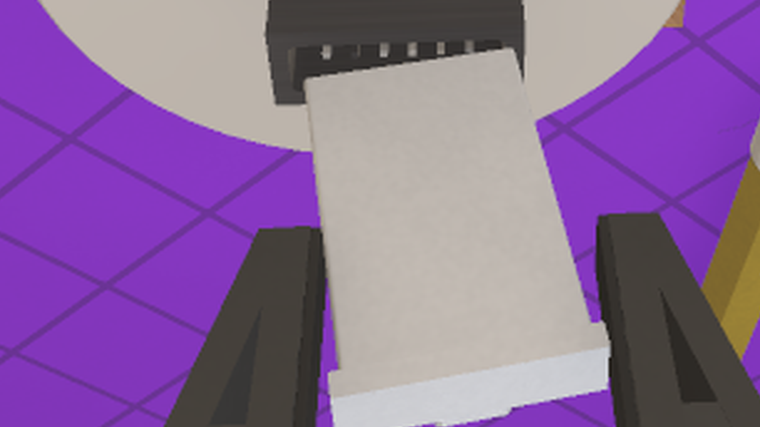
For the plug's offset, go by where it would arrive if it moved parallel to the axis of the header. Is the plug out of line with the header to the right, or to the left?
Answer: right

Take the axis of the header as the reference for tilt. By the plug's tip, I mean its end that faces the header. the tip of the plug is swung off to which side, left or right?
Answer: left

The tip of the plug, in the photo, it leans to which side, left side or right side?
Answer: left
